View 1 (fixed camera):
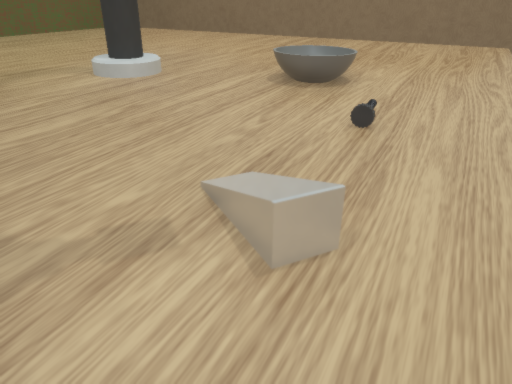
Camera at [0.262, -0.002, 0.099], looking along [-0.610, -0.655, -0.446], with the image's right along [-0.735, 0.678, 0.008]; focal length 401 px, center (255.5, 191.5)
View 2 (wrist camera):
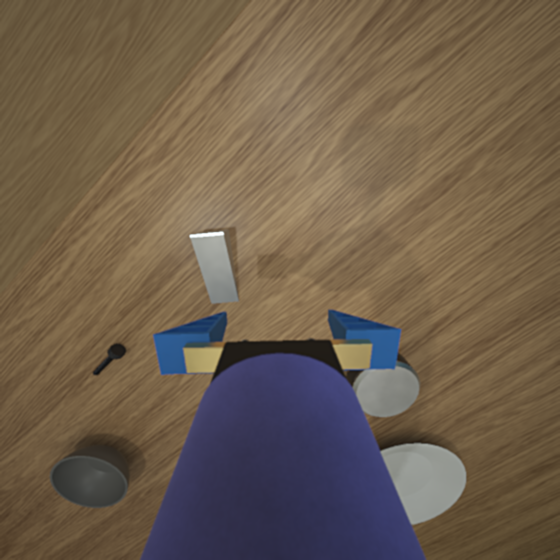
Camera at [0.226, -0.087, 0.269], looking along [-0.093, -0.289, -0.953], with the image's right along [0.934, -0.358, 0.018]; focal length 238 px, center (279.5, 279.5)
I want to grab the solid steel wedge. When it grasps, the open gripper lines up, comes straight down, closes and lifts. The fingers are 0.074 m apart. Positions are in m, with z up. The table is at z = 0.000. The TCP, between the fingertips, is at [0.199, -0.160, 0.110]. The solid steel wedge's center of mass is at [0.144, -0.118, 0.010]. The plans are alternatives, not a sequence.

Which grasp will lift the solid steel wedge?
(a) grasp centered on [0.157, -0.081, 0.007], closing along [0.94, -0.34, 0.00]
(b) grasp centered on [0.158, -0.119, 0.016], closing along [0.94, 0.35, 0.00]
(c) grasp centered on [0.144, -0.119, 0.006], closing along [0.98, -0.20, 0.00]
(c)

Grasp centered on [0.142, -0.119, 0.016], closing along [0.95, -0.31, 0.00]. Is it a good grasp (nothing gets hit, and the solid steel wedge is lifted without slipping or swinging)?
Yes.

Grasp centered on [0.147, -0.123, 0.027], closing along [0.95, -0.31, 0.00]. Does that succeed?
No

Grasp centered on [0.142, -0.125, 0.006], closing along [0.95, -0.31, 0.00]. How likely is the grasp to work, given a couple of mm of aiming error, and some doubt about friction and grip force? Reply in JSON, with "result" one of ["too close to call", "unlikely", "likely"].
{"result": "likely"}

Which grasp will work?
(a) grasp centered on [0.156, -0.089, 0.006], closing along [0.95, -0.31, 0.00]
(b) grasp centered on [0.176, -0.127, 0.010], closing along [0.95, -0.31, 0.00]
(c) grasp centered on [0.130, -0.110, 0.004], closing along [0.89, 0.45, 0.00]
(a)

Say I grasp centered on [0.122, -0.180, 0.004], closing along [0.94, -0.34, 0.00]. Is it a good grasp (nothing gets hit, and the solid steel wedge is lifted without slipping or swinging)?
No.
